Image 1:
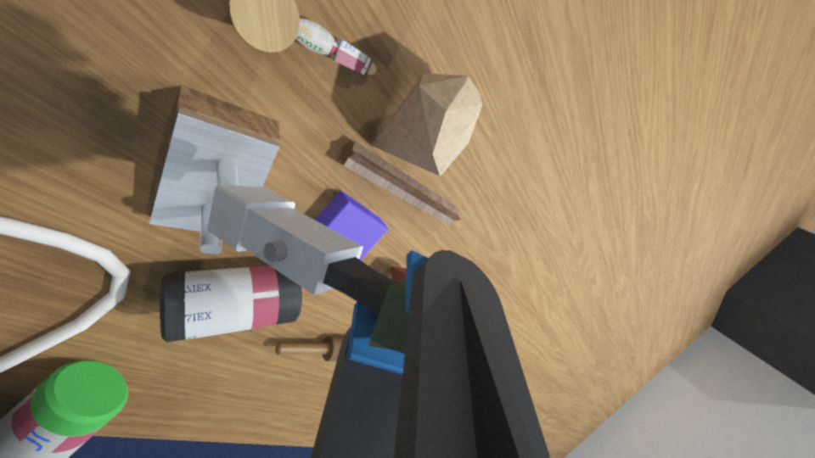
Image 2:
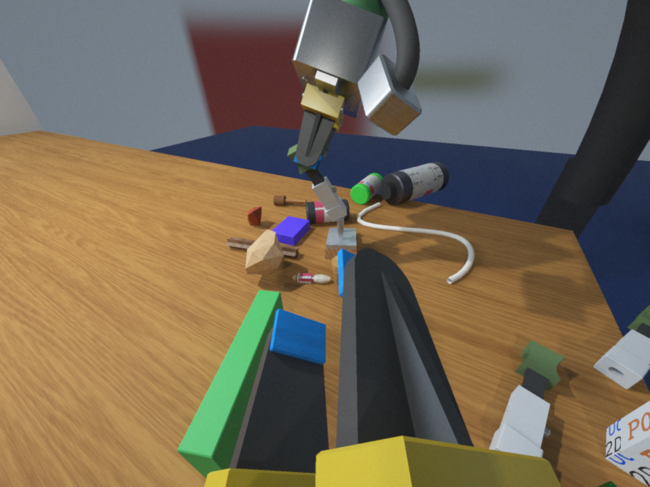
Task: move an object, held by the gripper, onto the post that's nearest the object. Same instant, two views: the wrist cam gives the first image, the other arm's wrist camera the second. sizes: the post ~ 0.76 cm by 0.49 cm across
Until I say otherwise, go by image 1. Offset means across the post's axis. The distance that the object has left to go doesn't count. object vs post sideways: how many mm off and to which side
2.8 mm, right
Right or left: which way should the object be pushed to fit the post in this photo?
It should be pushed to the left.
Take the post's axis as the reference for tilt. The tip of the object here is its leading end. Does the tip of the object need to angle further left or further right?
Further right
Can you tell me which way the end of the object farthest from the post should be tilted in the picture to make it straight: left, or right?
Left
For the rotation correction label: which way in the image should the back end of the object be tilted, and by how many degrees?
Left, 31.3°
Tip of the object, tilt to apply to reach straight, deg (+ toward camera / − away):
10.3°
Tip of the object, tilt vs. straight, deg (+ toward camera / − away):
-10.3°
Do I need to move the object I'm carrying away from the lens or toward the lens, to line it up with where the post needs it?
I need to move it away from the lens.
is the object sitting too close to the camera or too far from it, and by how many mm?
too close to the camera, 4.0 mm
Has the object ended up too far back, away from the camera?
No
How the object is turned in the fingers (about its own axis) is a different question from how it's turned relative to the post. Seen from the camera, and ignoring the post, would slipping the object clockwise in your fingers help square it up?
No
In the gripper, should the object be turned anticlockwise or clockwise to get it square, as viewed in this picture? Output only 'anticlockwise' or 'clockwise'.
anticlockwise
